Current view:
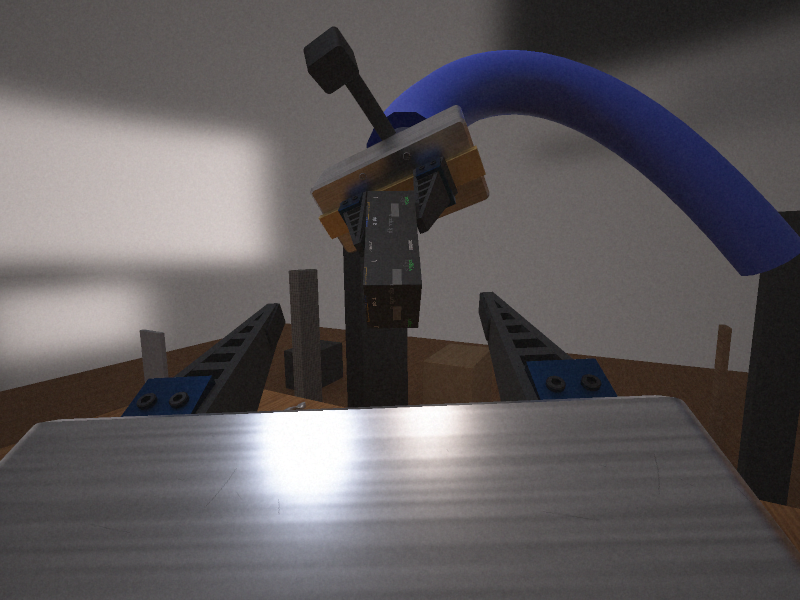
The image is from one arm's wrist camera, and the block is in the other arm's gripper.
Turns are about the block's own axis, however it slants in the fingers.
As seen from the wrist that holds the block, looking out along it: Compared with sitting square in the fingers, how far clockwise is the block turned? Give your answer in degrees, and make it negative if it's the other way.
-26
